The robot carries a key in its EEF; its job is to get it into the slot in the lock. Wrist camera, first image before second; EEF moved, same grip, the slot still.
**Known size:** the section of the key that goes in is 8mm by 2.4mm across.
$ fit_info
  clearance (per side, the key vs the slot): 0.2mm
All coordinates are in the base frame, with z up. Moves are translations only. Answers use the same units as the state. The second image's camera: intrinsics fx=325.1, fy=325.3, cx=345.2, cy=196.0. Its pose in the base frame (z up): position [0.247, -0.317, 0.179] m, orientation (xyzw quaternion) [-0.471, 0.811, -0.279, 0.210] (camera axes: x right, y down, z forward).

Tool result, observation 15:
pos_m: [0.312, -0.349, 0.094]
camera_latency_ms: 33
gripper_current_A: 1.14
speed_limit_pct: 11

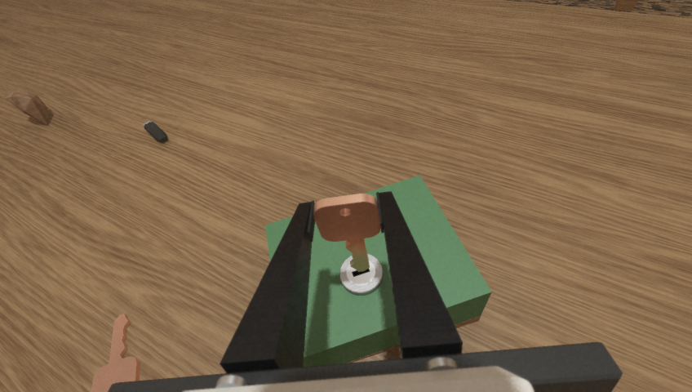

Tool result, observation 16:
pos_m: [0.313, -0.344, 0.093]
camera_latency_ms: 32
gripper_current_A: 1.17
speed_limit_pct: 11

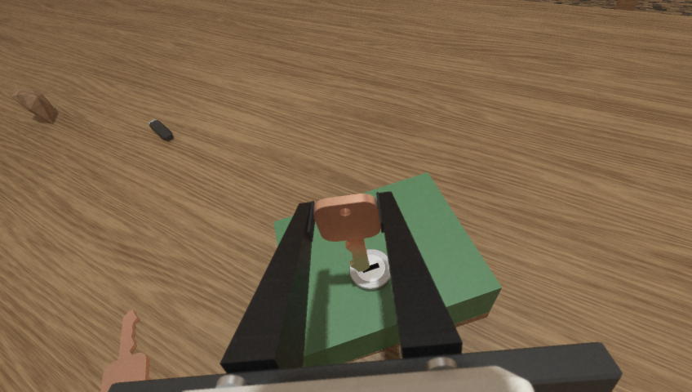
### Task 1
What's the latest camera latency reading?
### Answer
32 ms
